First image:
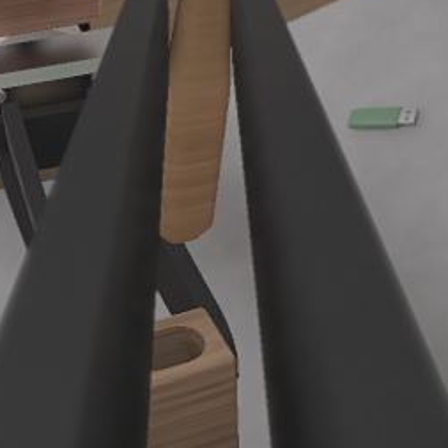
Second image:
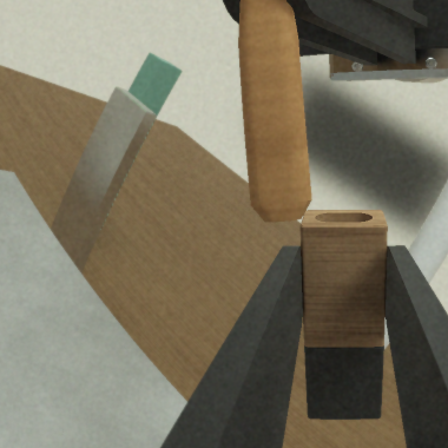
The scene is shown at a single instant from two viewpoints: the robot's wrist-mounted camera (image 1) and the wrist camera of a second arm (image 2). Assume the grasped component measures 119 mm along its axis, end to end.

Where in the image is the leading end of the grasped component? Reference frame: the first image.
(181, 234)

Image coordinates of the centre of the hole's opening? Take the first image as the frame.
(165, 348)

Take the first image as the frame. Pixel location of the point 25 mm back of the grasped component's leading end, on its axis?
(190, 151)

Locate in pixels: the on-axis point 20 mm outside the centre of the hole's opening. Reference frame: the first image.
(156, 278)

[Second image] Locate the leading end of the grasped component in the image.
(283, 220)

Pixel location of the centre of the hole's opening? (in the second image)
(343, 217)

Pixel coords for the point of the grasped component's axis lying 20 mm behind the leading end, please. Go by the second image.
(274, 129)

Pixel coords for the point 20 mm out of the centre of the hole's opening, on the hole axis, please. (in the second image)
(343, 145)

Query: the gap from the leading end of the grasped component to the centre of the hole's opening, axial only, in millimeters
6.3 mm

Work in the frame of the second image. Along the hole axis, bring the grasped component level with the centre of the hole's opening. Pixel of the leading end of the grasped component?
(284, 247)

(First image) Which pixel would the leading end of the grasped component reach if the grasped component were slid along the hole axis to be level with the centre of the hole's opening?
(183, 255)

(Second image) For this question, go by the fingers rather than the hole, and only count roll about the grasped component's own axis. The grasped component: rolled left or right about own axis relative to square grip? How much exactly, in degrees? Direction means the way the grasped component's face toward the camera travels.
Right, 21 degrees

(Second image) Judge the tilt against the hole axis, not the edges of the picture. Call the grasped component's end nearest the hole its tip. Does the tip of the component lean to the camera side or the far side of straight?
It leans to the camera side, by 9°.

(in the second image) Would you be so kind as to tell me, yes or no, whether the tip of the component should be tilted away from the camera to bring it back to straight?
Yes

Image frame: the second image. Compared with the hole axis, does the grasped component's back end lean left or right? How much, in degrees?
Left, 4 degrees

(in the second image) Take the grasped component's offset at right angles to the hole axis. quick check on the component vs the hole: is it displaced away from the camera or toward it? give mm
toward the camera, 25.6 mm

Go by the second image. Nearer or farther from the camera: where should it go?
farther

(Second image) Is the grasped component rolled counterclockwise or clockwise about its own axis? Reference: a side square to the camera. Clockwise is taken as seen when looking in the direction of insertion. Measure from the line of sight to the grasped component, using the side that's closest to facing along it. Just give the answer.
Clockwise

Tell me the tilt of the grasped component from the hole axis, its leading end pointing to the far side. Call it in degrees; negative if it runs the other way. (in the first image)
7
